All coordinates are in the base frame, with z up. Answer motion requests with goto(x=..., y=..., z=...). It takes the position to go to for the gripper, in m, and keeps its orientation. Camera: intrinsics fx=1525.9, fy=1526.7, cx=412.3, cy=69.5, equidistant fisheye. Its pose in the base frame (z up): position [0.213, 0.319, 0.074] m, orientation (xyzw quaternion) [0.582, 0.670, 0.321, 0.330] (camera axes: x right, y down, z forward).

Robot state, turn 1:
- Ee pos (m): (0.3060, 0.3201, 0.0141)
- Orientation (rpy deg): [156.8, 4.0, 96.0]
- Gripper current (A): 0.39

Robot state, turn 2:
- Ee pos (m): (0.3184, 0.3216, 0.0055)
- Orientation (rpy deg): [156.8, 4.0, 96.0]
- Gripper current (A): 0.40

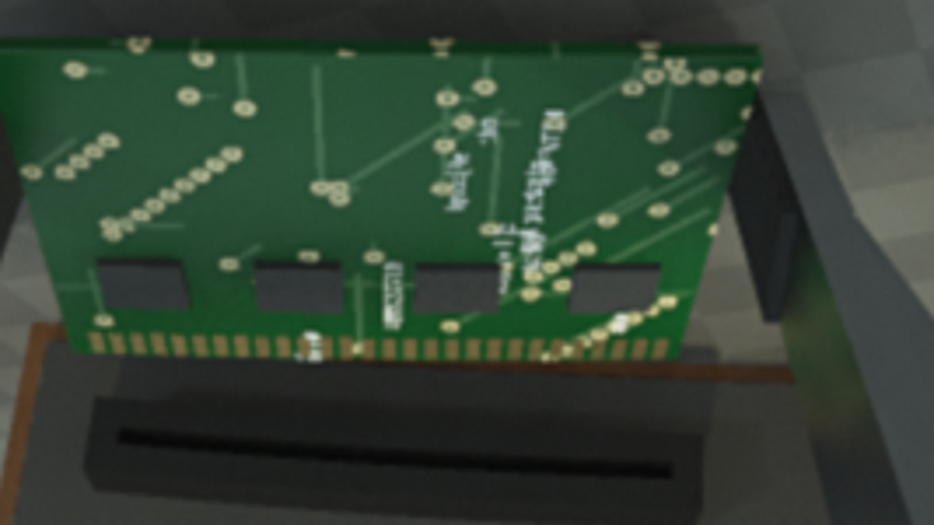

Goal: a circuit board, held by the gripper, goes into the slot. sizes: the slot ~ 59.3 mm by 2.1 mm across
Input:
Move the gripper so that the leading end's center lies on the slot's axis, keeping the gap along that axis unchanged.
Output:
goto(x=0.3182, y=0.3233, z=0.0094)

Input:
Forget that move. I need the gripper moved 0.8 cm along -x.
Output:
goto(x=0.3104, y=0.3216, z=0.0055)

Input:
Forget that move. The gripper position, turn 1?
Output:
(0.3060, 0.3201, 0.0141)
